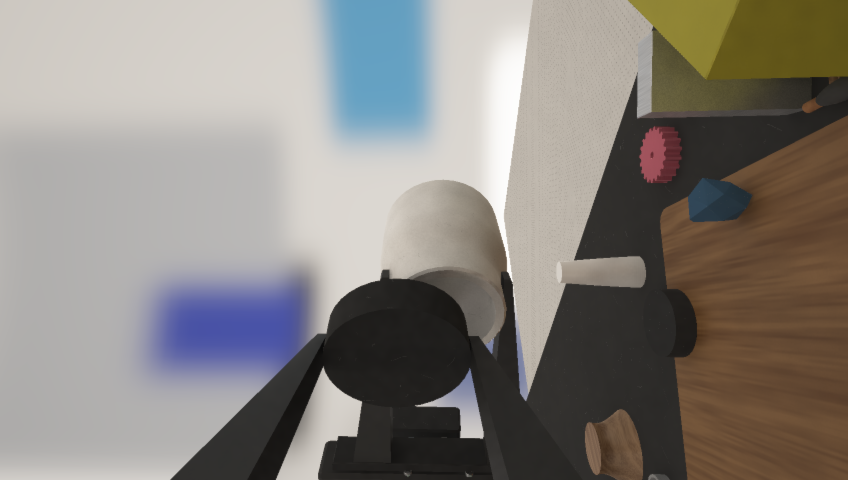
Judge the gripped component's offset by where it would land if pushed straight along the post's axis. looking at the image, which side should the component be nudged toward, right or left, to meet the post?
right
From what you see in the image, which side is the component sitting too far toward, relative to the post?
The left
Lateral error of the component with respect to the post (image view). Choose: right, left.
Left
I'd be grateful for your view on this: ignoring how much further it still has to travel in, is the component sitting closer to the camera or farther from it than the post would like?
closer
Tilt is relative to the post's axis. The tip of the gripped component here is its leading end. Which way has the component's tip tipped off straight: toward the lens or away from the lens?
Toward the lens, by 3°.
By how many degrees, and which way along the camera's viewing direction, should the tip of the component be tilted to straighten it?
3° away from the camera
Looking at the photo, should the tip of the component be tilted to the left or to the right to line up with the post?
To the right.
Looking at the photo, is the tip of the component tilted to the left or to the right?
To the left.
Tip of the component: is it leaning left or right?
Left.
